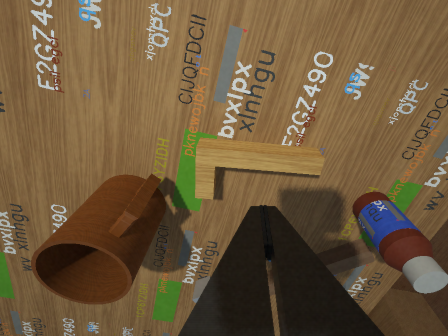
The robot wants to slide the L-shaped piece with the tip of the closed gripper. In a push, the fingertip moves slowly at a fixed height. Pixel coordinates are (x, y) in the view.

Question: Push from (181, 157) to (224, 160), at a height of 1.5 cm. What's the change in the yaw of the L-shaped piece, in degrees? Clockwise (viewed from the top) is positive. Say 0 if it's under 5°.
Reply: 0
